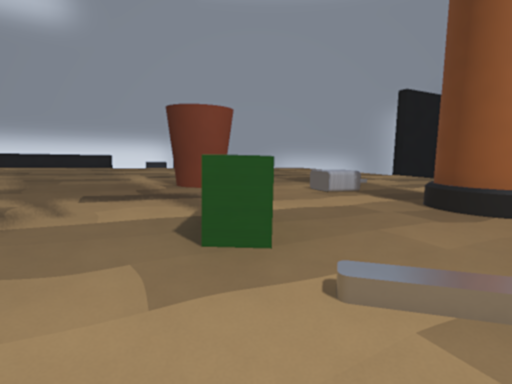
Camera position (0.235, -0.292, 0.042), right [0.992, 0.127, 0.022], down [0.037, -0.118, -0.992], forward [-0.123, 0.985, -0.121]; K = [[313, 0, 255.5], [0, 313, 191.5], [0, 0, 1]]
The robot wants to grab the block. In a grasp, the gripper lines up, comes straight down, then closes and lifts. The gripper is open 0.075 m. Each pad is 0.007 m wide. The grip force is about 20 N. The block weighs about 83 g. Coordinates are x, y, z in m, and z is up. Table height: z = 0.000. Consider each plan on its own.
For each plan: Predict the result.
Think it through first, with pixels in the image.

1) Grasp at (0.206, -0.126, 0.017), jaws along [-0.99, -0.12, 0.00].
Open fingertips: (171, 198) and (309, 201)
Their height above the table: 0.017 m
Way in: clear.
The fingers overlap it by 0.024 m from their tips.
Width at the pads: 0.030 m
Once gripped, the pads press on it head-on.
Weight: about 83 g
Center of mass: (242, 192), 0.003 m horizontally from the middle of where it's gripped
The pads can hold that.
Answer: It's held firmly, and lifts cleanly.

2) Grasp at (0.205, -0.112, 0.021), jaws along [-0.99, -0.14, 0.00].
Open fingertips: (180, 187) and (308, 189)
Their height above the table: 0.021 m
Way in: clear.
The fingers overlap it by 0.019 m from their tips.
Width at the pads: 0.031 m
Once gripped, the pads press on it head-on.
Weight: about 83 g
Center of mass: (242, 192), 0.011 m horizontally from the middle of where it's gripped
The pads can hold that.
Answer: It's held firmly, and lifts cleanly.

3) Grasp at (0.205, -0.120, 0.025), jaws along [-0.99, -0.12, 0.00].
Open fingertips: (175, 181) and (309, 185)
Their height above the table: 0.025 m
Way in: clear.
The fingers overlap it by 0.016 m from their tips.
Width at the pads: 0.030 m
Once gripped, the pads press on it head-on.
Weight: about 83 g
Center of mass: (242, 192), 0.004 m horizontally from the middle of where it's gripped
The pads can hold that.
Answer: It's held firmly, and lifts cleanly.
